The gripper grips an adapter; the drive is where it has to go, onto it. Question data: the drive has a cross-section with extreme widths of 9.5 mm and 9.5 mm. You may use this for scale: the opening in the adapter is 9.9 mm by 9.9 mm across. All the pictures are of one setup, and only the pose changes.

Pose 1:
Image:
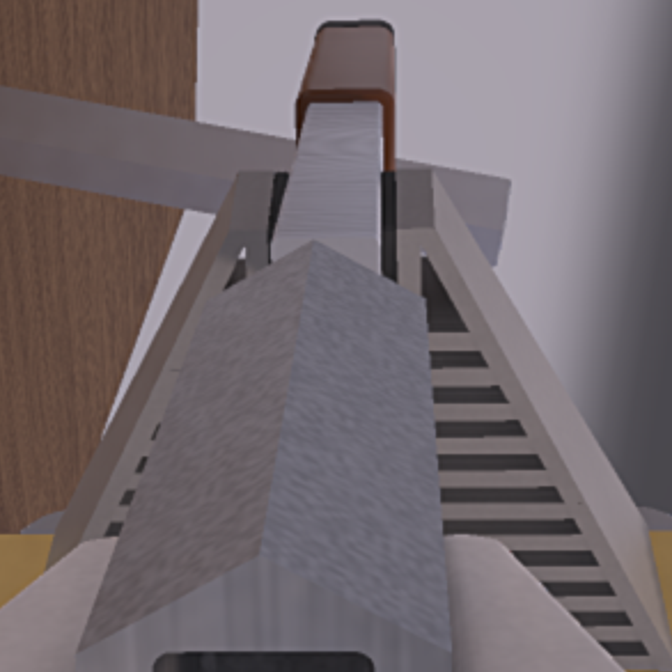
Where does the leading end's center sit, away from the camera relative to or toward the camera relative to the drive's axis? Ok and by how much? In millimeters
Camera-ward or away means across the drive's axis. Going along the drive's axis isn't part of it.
0.0 mm
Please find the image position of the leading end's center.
(317, 358)
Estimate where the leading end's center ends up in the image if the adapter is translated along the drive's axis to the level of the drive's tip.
(326, 289)
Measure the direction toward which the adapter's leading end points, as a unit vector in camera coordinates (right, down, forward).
[0.02, -0.24, 0.97]
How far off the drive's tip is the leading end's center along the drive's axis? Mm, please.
16.7 mm

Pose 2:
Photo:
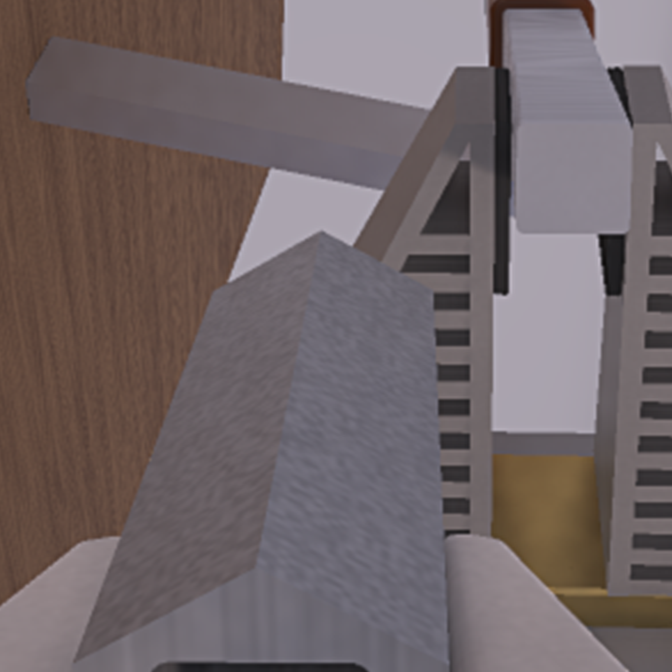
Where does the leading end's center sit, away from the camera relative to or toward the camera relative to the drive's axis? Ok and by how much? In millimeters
10.5 mm away
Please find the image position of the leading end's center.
(324, 348)
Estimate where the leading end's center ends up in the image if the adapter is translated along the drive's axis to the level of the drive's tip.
(340, 286)
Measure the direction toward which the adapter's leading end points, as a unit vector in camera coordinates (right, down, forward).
[0.04, -0.27, 0.96]
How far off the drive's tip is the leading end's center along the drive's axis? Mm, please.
14.1 mm
